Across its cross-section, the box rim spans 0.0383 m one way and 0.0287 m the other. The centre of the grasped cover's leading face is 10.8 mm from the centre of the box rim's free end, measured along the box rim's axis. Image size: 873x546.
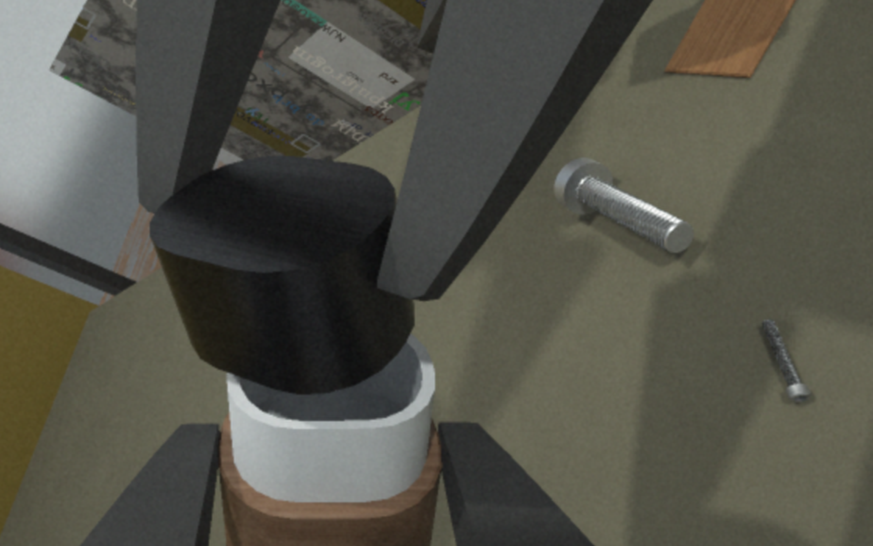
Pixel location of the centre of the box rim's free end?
[330, 368]
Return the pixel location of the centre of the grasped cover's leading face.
[299, 320]
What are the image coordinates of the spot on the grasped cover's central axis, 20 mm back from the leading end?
[274, 227]
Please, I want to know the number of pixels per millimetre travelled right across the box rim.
5.4
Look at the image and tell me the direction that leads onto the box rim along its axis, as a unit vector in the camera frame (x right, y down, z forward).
[0.01, 0.85, 0.52]
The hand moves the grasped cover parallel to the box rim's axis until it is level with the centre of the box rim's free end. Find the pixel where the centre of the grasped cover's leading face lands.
[300, 365]
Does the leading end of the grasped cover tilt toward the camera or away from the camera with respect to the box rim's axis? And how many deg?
Toward, 1 degree
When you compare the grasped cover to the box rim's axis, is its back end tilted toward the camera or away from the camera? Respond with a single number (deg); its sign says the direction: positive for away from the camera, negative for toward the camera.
1
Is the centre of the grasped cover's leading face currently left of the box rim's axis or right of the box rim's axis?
Left
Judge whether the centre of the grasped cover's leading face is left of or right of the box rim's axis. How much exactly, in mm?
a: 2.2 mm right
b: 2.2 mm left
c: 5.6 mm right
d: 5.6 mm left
d
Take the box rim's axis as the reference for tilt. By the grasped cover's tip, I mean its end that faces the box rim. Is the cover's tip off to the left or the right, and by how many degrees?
The right, 12°
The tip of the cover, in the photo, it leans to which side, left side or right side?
right
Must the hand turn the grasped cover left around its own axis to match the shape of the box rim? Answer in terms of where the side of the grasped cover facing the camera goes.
No
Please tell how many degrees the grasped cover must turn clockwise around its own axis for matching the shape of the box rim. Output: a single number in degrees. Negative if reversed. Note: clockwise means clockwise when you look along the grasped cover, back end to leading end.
-35
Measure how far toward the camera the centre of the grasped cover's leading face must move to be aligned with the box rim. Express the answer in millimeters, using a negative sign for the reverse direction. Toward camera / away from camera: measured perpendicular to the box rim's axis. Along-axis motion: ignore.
0.8
